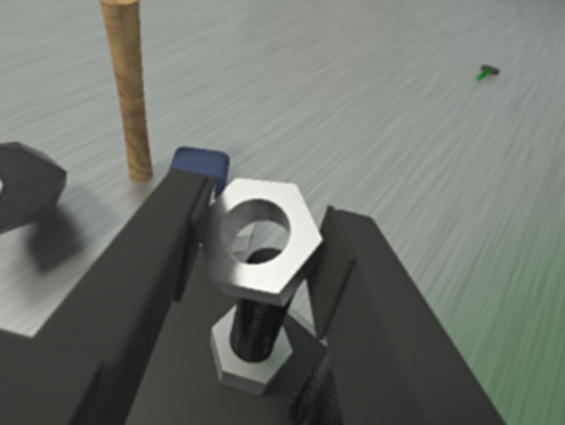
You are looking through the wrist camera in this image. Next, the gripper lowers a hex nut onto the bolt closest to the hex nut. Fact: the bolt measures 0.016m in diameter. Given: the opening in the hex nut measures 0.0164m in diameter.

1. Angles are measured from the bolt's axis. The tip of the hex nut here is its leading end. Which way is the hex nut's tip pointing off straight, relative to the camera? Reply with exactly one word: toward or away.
away
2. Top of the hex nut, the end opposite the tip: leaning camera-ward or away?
Camera-ward
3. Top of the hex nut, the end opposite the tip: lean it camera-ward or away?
Away
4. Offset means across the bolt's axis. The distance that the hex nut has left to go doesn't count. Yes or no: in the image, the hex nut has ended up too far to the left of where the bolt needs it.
Yes
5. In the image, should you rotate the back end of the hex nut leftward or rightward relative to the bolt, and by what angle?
Rightward, 12°
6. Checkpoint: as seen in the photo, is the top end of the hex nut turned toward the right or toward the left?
left
